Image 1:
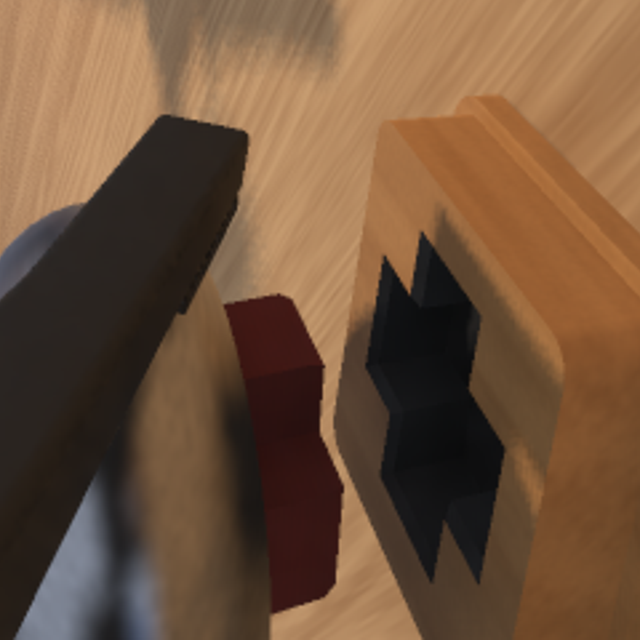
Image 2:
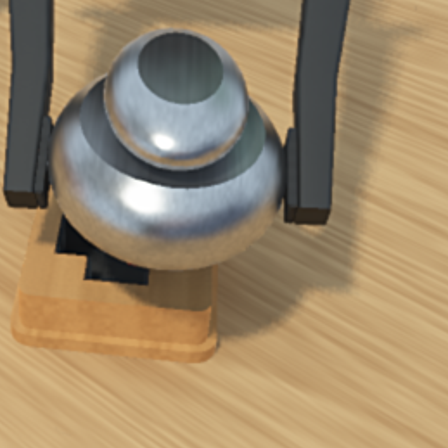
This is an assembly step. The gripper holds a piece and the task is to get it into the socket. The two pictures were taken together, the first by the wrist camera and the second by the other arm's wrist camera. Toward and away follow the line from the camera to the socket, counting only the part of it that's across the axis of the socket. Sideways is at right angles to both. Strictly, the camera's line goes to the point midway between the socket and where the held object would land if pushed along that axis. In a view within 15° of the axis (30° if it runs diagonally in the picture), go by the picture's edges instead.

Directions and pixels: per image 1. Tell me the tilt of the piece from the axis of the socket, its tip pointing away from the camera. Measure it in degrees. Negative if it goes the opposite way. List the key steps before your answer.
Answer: Tip at (299, 440)
10 mm back along its center line: (197, 465)
If it were straight, that would be at (197, 460)
The difference has a component of 1.0 px farther from the camera
At about 2.48 px/mm, that's 1.0 / 2.48 = 0.4 mm
Its back end leans asin(0.4 / 10) = 2° that way, so its tip points closer to the camera
Answer: -2
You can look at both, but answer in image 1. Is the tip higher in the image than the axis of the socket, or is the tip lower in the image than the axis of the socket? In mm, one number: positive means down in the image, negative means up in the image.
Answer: 1.1
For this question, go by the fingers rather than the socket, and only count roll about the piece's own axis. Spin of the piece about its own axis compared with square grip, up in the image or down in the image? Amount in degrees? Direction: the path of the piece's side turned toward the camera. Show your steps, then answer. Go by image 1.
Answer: Across its tip, its midline runs from (291, 544) to (307, 330)
Square in the fingers, that would run from (290, 542) to (308, 332)
So it's rolled about 1° up in the image
Answer: Up, 1°
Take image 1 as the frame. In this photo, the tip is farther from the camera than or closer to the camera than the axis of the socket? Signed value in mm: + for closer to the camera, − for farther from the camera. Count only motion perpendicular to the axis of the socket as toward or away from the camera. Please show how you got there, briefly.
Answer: Image 1: tip at (299, 440), socket at (426, 402)
Image 2: tip at (155, 228), socket at (121, 238)
Let g be the gap along the axis, d the offset away from image 1's camera, and s the offset downward in image 1
s ≈ 1.1 mm
In image 1 it looks 12.9 mm out along the axis: 0.92 g + 0.39 d = 12.9
In image 2 it looks 2.6 mm out along the axis: 0.75 g - 0.5 d + 0.42 s = 2.6
Solving: g = 9.7 mm, d = 10.2 mm
Answer: -10.2
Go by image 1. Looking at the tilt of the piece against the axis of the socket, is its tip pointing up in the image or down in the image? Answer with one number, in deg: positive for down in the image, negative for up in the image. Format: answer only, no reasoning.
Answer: -2
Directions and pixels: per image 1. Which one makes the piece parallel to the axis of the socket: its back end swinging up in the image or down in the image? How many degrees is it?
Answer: Up, 2°
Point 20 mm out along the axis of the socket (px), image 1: (220, 442)
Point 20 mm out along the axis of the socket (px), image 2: (124, 167)
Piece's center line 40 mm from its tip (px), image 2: (179, 69)
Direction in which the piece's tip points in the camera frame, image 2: [-0.06, 0.82, 0.56]
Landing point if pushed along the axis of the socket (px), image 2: (153, 262)
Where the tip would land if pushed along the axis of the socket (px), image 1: (389, 422)
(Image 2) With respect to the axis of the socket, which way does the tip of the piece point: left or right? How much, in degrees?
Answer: Left, 3°
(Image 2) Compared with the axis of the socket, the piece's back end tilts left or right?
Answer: Right
